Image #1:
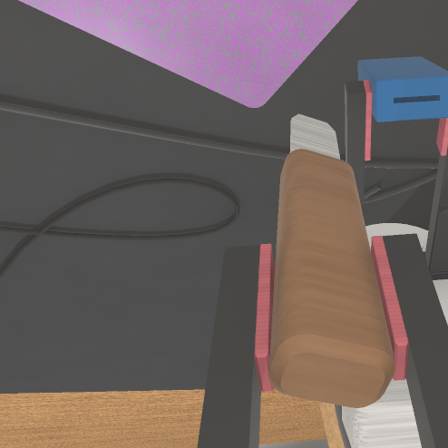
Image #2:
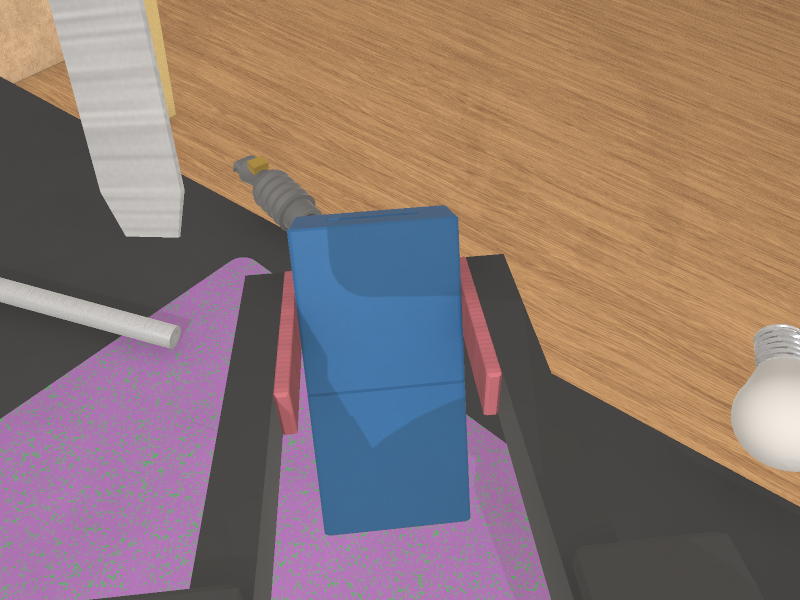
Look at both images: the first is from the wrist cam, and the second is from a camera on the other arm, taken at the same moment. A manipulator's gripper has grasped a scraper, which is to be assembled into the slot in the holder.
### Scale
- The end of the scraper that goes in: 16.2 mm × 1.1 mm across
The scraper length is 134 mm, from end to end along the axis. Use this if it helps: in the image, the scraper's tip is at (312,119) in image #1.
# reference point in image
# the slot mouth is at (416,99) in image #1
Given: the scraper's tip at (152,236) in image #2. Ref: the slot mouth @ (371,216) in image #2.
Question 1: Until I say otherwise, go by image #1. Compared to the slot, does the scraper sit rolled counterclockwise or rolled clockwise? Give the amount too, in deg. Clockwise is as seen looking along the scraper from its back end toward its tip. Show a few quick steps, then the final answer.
Across its tip, its midline runs from (298,114) to (326,123)
Matched to the slot, that would run from (297,119) to (327,118)
So it's rolled about 21° clockwise
Final answer: 21 degrees clockwise
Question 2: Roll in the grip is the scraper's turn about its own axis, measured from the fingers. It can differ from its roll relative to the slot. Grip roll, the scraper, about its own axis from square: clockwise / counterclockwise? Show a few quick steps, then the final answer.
Across its tip, its midline runs from (298,114) to (326,123)
Square in the fingers, that would run from (297,119) to (327,118)
So it's rolled about 21° clockwise
Final answer: Clockwise
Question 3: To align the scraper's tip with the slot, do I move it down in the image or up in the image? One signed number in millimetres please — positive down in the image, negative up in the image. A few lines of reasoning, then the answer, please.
Tip at (312,119), slot at (416,99)
Gap along the axis ≈ 0.3 mm
Pushed straight in, it lands at (312,118)
Its miss has a component of 18.2 px down in the image
Scale that way ≈ 2.8 px/mm
Offset = 18.2 / 2.8 = 6.5 mm
Final answer: -6.5
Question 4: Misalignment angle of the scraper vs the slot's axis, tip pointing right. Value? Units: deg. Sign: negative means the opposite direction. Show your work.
Tip at (312,119)
50 mm back along its center line: (317,173)
If it were straight, that would be at (318,155)
The difference has a component of 1.4 px left
At about 3.47 px/mm, that's 1.4 / 3.47 = 0.4 mm
Its back end leans asin(0.4 / 50) = 0° that way
Final answer: 0
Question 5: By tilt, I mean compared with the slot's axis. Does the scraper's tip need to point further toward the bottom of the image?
Yes
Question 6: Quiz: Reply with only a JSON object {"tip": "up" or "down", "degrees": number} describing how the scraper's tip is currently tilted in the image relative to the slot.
{"tip": "up", "degrees": 6}
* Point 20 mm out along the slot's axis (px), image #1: (428,109)
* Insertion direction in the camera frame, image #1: [-0.07, -0.46, 0.89]
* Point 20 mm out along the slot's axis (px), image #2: (362,103)
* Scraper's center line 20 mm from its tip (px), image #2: (123,117)
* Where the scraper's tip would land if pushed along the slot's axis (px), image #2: (153,238)
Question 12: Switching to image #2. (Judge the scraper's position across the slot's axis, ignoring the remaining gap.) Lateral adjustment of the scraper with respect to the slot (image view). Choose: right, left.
Right
